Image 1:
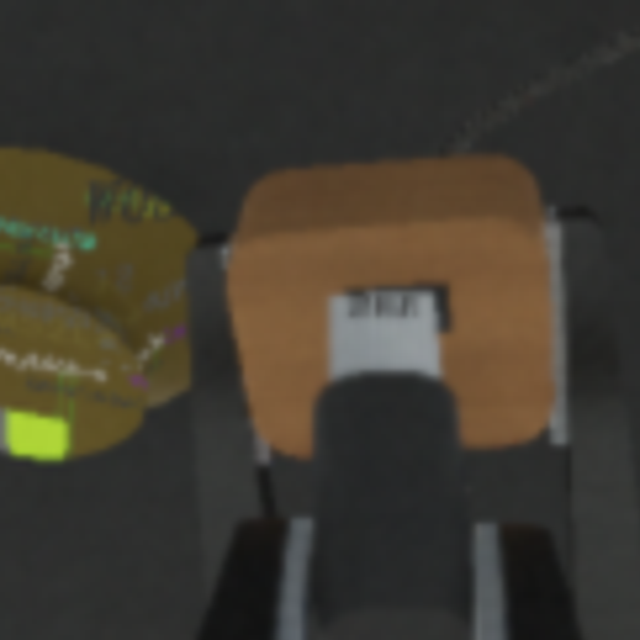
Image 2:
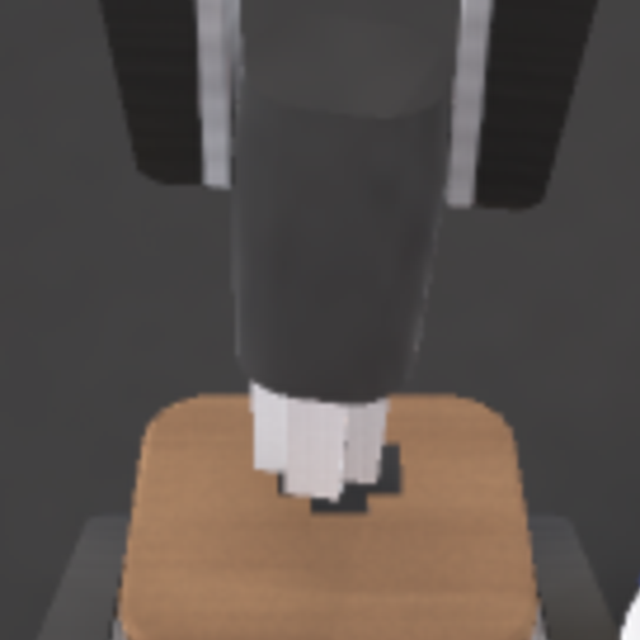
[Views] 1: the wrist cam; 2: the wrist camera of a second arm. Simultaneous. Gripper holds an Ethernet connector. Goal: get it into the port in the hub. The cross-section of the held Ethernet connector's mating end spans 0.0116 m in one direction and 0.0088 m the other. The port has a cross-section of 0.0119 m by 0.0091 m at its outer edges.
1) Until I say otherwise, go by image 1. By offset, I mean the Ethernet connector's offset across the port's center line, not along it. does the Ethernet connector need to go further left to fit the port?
no
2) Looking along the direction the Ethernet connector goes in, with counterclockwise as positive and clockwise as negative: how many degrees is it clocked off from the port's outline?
-7°
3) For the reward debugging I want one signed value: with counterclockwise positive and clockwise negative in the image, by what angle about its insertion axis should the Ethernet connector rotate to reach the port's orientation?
7°
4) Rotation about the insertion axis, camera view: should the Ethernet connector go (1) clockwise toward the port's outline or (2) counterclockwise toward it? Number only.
2
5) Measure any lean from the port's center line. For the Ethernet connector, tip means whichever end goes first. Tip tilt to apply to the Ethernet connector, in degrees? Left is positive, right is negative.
-4°
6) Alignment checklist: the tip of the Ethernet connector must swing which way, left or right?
right
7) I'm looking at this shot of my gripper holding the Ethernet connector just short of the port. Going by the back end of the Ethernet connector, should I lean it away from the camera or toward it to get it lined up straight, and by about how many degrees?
Toward the camera, 8°
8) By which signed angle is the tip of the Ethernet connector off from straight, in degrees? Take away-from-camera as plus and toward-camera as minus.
-8°
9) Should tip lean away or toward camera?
away
